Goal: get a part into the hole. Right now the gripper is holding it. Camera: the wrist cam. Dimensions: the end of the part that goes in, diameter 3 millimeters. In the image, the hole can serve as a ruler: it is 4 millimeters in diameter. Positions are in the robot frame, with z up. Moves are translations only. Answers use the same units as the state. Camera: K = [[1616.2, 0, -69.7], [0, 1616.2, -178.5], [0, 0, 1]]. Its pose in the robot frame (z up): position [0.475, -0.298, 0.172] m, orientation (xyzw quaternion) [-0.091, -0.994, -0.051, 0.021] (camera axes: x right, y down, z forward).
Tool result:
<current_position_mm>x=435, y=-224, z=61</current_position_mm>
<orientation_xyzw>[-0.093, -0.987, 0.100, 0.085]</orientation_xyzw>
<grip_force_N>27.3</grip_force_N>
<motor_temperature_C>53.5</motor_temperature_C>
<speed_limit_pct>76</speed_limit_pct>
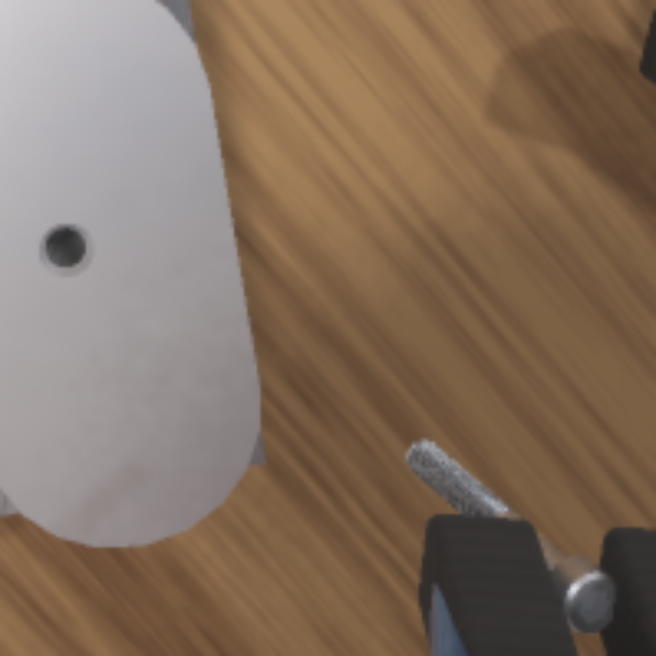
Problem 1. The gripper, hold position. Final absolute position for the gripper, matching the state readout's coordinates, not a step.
x=435, y=-224, z=61
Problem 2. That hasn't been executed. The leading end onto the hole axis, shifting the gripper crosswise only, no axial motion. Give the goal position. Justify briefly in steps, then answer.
Now at x=435, y=-224, z=61
Move by x=25, y=-14, z=0
x: 435 + 25 = 460
y: -224 - 14 = -238
z: 61 + 0 = 61
Answer: x=460, y=-238, z=61
